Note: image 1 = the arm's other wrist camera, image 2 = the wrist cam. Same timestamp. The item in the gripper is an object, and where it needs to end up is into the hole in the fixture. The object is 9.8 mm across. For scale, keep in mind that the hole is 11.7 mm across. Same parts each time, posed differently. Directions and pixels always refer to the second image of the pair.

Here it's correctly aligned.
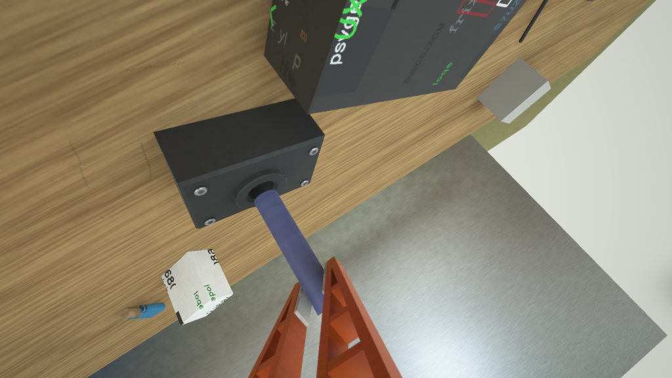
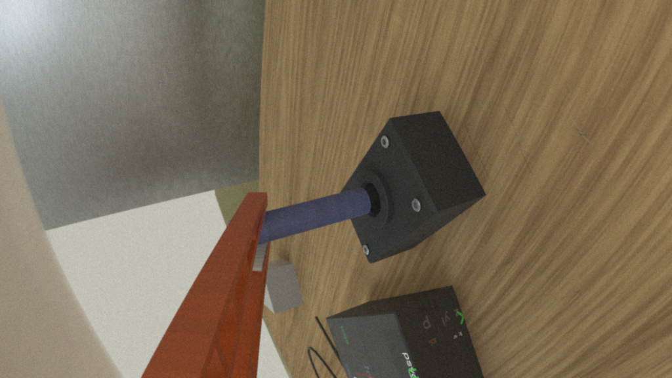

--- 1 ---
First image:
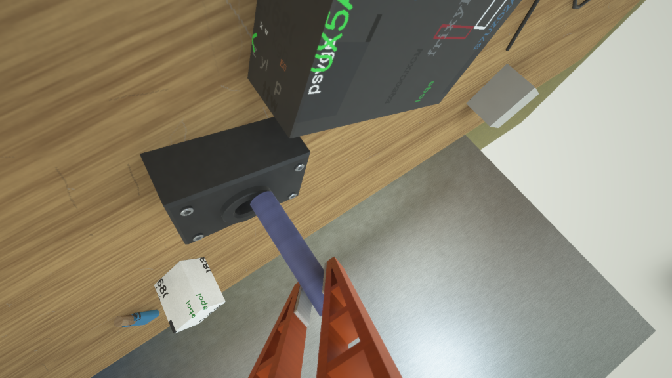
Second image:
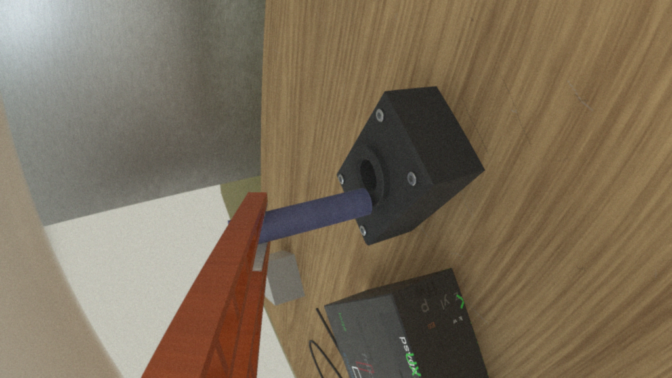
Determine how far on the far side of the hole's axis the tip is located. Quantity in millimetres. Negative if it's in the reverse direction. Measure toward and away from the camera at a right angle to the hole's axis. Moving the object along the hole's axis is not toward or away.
1
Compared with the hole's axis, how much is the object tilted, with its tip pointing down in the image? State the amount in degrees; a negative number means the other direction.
0
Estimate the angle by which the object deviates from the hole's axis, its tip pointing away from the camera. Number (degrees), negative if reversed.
-3
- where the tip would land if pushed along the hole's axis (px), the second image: (370, 200)

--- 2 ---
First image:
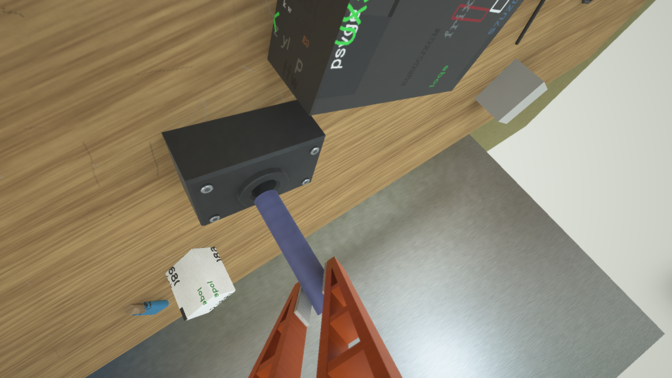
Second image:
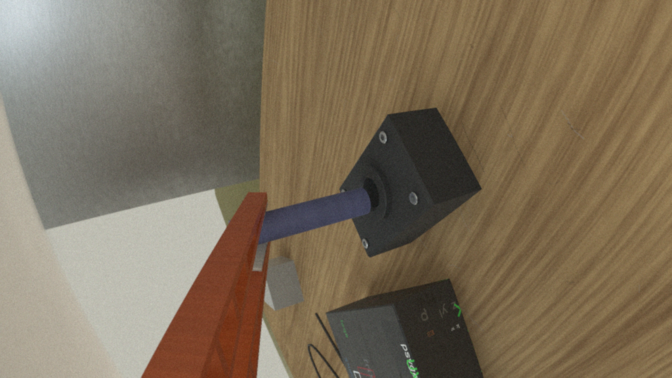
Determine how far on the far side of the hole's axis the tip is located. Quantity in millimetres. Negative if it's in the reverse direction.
-3
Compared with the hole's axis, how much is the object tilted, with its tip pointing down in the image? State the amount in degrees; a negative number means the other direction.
0
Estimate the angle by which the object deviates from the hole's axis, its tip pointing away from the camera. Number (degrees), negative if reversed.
0
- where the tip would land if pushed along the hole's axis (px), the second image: (374, 197)

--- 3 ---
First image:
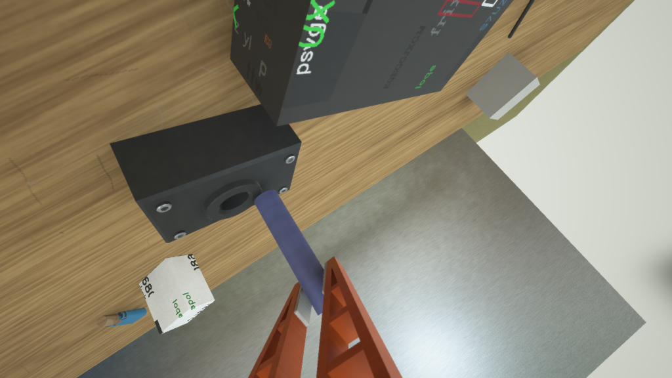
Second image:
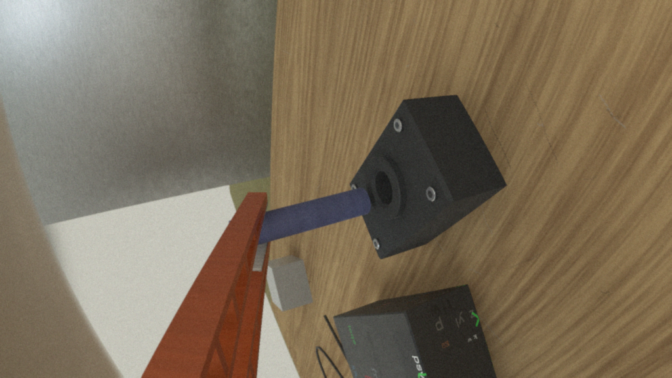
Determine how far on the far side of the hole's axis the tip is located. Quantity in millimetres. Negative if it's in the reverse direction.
11
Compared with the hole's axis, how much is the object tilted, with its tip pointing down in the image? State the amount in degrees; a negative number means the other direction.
-1
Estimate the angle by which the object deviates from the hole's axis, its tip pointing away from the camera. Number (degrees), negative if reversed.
2
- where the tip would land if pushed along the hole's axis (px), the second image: (368, 199)

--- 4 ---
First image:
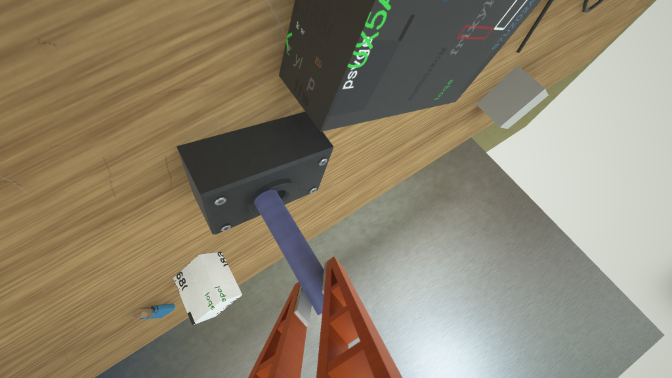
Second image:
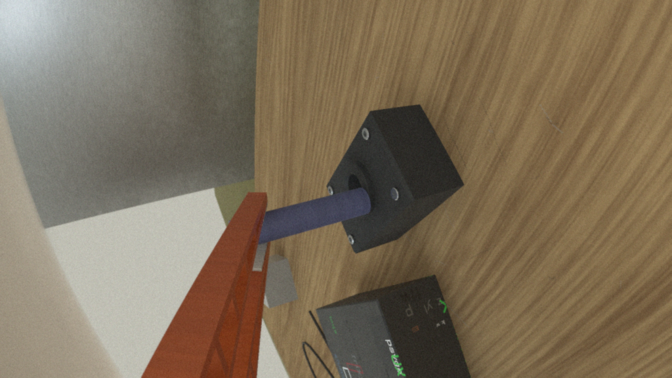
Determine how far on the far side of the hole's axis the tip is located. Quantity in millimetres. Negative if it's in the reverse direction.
-7
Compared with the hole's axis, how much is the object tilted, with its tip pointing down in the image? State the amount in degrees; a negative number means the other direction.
0
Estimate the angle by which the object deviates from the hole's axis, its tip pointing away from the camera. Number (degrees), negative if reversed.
0
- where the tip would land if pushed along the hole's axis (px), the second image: (365, 200)
